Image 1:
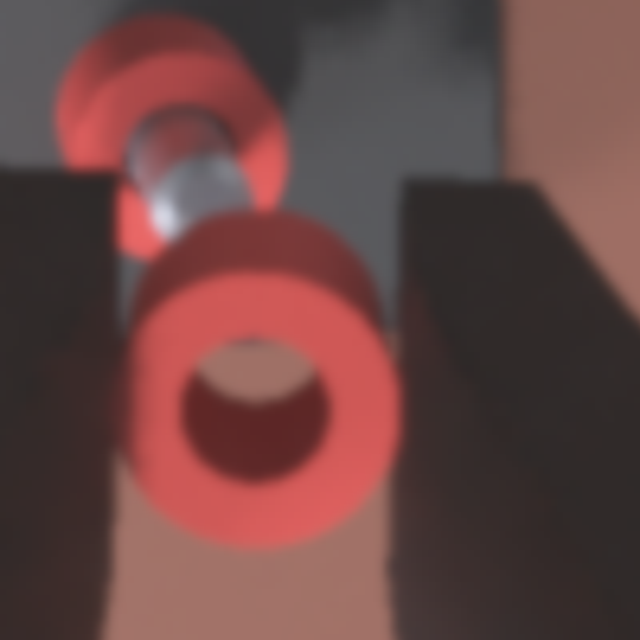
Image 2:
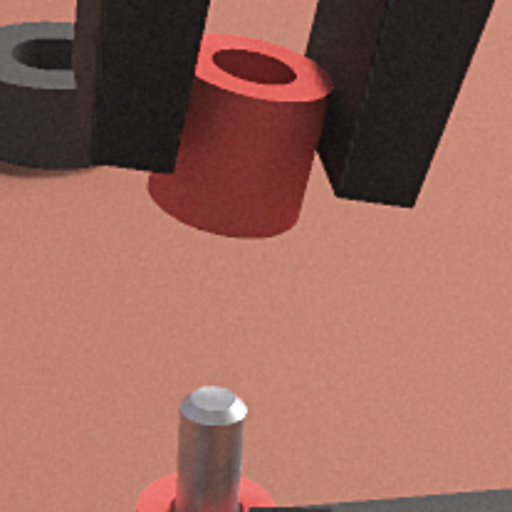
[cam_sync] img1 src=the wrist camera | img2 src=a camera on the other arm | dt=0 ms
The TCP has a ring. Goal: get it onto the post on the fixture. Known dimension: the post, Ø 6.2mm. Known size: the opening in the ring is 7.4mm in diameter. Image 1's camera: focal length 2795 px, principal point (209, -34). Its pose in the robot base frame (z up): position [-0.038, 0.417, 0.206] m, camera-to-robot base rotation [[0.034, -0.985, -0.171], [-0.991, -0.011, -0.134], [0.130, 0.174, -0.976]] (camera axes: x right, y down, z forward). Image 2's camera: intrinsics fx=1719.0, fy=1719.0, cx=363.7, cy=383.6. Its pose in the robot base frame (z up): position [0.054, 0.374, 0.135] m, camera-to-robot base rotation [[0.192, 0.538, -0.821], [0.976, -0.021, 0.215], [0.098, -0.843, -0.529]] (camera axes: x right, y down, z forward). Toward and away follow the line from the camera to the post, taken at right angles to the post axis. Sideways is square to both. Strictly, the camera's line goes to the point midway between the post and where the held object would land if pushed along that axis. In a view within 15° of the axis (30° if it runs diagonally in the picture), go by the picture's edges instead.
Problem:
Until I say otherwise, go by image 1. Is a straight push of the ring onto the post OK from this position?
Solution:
Not yet. Swing the ring's back end 8° right and 4° to the far side, pivoting on its leading end. Shift the ring 1.1 mm to the near side. Then guide it straight on.
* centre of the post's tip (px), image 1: (206, 211)
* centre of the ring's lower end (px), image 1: (256, 331)
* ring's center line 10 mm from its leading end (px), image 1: (255, 392)
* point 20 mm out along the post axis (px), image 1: (256, 310)
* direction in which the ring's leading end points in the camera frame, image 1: [0.02, -0.17, 0.99]
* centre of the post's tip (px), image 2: (213, 398)
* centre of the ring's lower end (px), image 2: (222, 202)
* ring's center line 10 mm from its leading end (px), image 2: (246, 99)
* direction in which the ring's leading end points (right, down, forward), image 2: [-0.25, 0.83, 0.49]
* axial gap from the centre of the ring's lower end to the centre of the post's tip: 19.8 mm
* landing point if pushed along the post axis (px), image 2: (211, 391)
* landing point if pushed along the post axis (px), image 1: (207, 230)
